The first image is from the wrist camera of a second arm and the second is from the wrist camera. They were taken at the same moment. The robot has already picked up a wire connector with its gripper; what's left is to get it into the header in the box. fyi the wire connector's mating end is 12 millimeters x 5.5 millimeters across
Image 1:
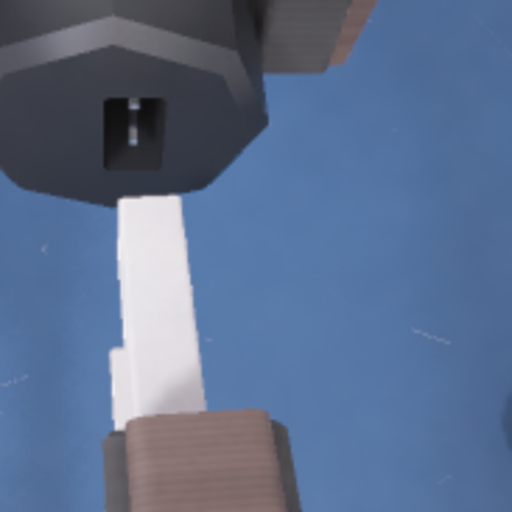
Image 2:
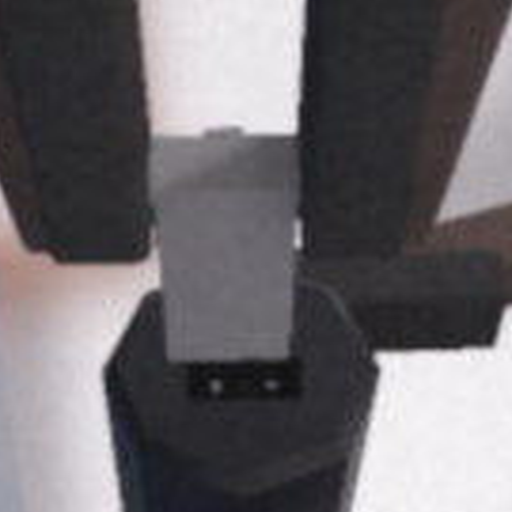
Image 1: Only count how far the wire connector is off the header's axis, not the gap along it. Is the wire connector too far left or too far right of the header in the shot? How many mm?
Right, 1 mm
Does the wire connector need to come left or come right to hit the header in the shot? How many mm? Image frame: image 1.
Left, 1 mm
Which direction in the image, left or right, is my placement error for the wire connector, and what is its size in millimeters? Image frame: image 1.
Right, 1 mm
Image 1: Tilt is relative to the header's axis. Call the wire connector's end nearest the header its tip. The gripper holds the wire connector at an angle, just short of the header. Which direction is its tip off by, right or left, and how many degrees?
Left, 4 degrees
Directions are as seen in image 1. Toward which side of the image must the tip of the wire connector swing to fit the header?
Right
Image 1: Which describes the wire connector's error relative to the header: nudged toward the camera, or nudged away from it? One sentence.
It's nudged away from the camera.
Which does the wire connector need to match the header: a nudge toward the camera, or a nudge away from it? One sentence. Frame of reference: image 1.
It needs a nudge toward the camera.
